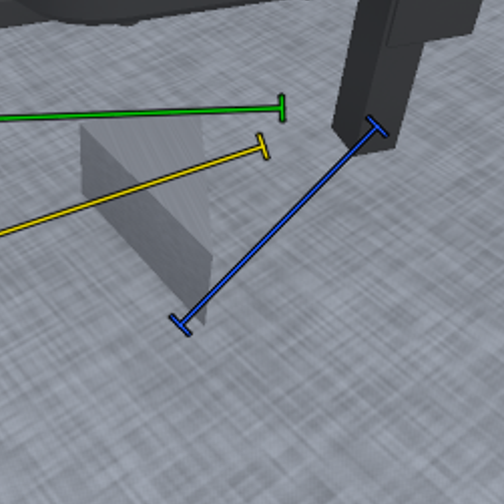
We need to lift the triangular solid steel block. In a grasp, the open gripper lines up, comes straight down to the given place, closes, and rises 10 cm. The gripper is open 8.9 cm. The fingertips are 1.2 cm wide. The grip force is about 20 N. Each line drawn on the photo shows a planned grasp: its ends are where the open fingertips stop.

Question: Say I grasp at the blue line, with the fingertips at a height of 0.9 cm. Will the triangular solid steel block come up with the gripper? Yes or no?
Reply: Yes
